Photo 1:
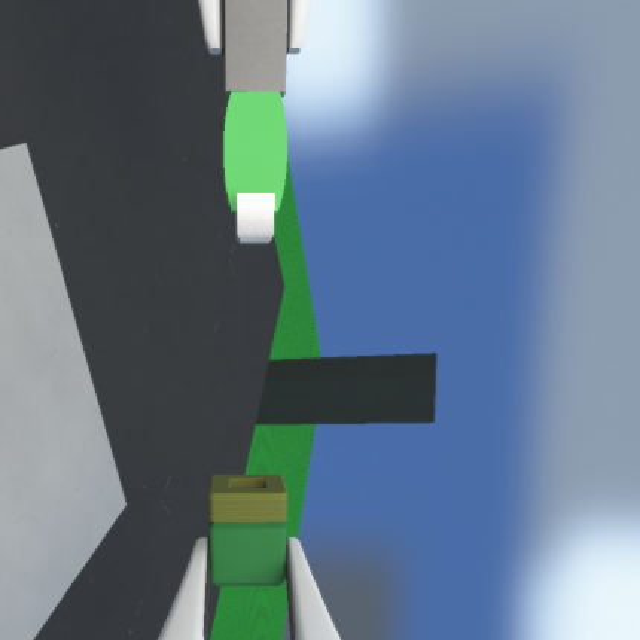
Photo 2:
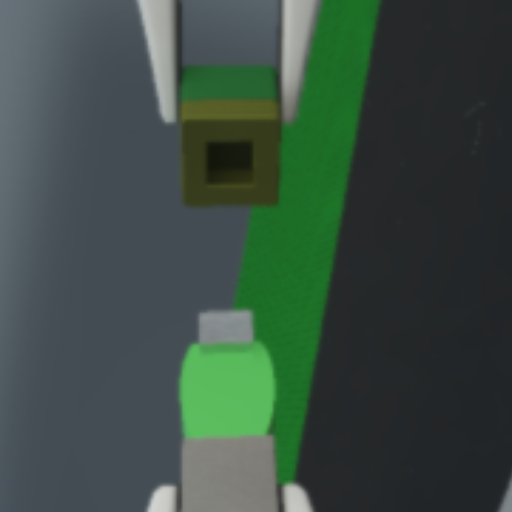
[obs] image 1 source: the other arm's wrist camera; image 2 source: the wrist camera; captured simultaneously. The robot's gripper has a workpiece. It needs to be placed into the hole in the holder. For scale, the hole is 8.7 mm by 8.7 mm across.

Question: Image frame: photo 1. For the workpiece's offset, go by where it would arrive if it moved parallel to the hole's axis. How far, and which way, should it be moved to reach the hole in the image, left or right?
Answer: 1.4 mm left
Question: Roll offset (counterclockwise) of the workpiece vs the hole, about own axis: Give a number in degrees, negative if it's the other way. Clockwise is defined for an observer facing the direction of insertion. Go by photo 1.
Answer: 3
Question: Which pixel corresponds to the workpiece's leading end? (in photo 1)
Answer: [254, 242]
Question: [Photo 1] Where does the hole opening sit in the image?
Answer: [247, 483]
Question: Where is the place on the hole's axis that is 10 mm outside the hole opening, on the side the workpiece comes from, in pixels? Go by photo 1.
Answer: [247, 442]
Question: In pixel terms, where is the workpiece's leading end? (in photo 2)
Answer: [226, 328]
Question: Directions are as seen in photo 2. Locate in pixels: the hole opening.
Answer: [230, 163]
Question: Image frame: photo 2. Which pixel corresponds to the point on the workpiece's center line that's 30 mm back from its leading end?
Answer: [229, 458]
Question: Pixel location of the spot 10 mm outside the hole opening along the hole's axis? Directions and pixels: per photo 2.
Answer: [231, 190]
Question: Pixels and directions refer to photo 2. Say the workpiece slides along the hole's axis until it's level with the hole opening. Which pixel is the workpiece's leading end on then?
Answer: [223, 159]
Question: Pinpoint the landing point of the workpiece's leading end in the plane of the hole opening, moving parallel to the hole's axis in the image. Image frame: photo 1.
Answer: [253, 483]
